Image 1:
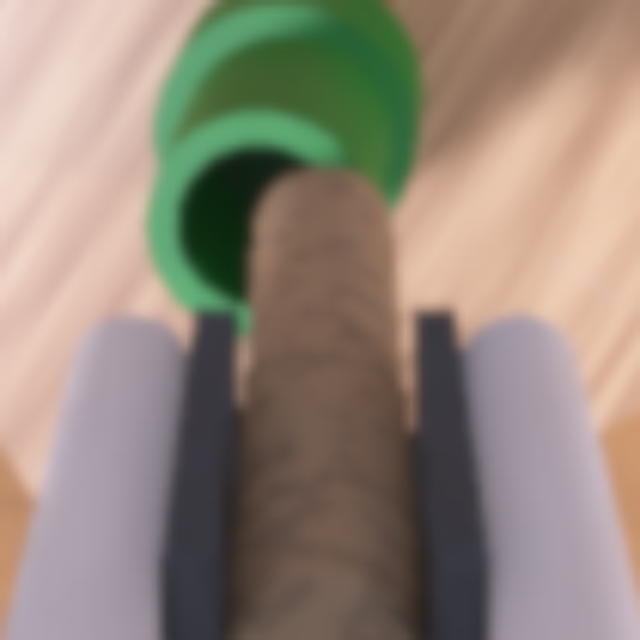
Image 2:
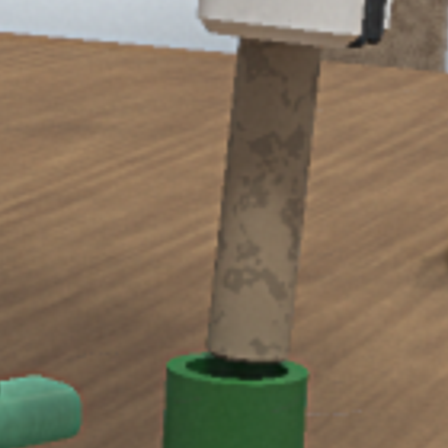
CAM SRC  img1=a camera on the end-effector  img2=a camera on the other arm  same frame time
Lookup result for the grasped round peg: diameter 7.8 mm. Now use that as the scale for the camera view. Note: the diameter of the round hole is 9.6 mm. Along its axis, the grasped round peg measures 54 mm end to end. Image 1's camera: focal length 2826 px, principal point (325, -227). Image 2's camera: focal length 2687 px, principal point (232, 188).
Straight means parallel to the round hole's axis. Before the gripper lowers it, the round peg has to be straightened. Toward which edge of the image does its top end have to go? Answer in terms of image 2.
Left
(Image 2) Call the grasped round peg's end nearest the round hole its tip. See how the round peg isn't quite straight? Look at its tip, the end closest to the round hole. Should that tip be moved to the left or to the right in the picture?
Right
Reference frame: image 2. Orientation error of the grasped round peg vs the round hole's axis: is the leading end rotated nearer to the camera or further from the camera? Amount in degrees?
Nearer, 3°
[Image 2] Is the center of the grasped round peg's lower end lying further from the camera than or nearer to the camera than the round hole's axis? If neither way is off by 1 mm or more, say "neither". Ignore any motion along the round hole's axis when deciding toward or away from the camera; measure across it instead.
Further
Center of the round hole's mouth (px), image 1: (259, 226)
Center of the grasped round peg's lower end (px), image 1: (325, 231)
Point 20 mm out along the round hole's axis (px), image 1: (227, 336)
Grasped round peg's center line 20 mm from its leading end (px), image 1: (325, 356)
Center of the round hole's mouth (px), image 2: (237, 368)
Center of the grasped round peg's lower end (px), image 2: (247, 356)
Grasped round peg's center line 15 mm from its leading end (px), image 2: (264, 197)
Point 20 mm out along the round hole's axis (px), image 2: (250, 153)
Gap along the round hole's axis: 0.4 mm
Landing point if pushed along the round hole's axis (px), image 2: (247, 360)
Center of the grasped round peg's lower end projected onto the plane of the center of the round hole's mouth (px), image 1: (325, 229)
